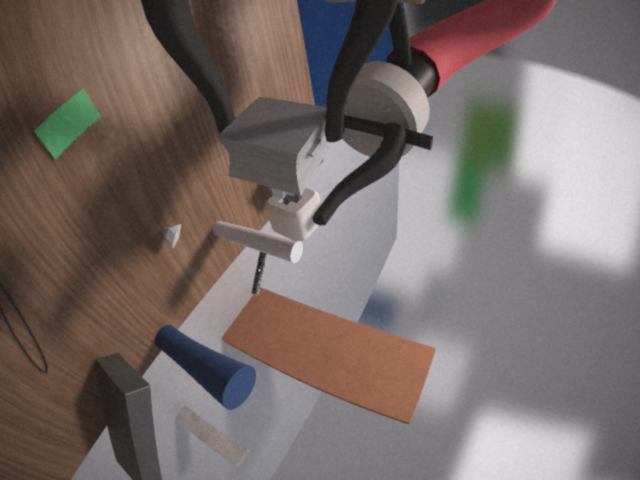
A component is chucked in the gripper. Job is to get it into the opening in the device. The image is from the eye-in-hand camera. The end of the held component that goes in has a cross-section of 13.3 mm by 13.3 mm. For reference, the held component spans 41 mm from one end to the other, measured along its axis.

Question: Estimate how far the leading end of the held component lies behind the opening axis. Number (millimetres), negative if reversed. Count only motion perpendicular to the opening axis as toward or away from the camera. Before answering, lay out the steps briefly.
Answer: Tip at (283, 188), opening at (290, 196)
Gap along the axis ≈ 12.4 mm
Pushed straight in, it lands at (288, 206)
Its miss has a component of 9.9 px toward the viewer
Scale that way ≈ 1.15 px/mm
Offset = 9.9 / 1.15 = 8.6 mm
=> -8.6
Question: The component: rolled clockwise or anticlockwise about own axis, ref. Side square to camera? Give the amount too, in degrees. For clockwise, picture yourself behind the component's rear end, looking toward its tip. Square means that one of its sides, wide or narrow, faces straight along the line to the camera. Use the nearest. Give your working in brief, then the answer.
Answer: Across its tip, its midline runs from (273, 185) to (295, 192)
Square to the camera, that would run from (271, 190) to (296, 187)
So it's rolled about 31° clockwise
=> 31° clockwise
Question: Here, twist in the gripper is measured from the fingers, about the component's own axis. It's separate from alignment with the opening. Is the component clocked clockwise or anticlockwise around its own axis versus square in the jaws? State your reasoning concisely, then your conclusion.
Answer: Across its tip, its midline runs from (273, 185) to (295, 192)
Square in the fingers, that would run from (271, 189) to (296, 188)
So it's rolled about 22° clockwise
=> Clockwise
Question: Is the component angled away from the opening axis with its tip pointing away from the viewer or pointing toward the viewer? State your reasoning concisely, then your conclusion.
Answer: Tip at (283, 188)
30 mm back along its center line: (277, 142)
If it were straight, that would be at (272, 137)
The difference has a component of 4.7 px toward the viewer
At about 1.0 px/mm, that's 4.7 / 1.0 = 4.7 mm
Its rear end leans asin(4.7 / 30) = 9° that way, so its tip points away from the viewer
=> Away
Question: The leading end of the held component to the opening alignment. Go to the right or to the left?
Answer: Right
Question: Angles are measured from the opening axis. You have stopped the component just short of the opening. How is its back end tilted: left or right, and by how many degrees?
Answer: Right, 4°
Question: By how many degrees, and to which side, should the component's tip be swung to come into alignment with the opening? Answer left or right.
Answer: 4 degrees, right
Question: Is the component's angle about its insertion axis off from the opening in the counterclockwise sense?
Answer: Yes.
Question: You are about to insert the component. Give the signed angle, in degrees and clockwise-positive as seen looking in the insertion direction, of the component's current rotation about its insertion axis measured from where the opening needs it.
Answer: -13°
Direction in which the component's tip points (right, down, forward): [0.00, 0.56, 0.83]
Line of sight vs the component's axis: 44°
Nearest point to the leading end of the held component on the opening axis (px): (286, 178)
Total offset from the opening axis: 8.9 mm
